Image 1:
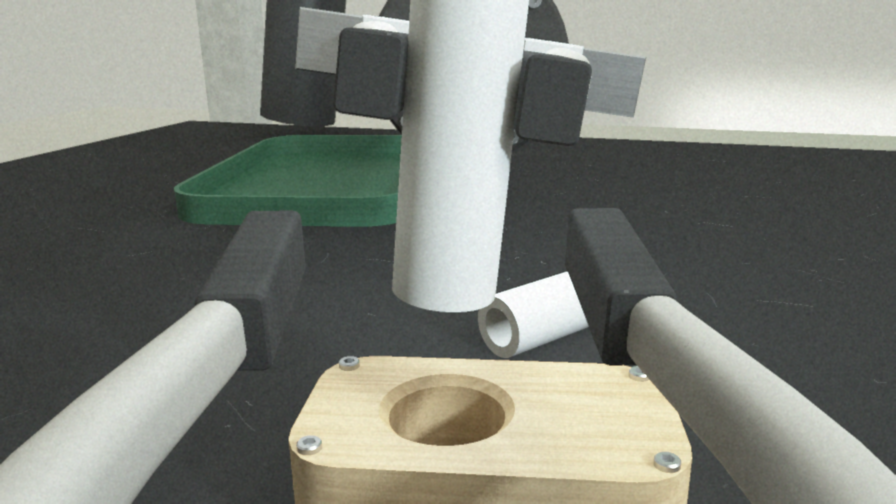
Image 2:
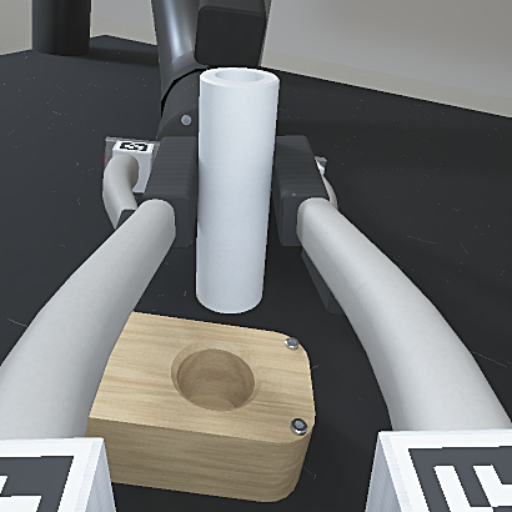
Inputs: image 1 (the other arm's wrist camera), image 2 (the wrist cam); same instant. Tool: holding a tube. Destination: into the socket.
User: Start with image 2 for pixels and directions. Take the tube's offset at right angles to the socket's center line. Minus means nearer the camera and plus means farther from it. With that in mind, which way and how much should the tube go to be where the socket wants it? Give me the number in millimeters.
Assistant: -4 mm

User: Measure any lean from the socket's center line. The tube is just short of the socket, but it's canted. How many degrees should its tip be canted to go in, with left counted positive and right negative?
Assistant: +6°

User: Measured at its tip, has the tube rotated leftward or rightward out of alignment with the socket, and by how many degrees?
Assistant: Rightward, 6°

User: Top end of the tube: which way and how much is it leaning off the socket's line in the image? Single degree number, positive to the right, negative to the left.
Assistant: -6°
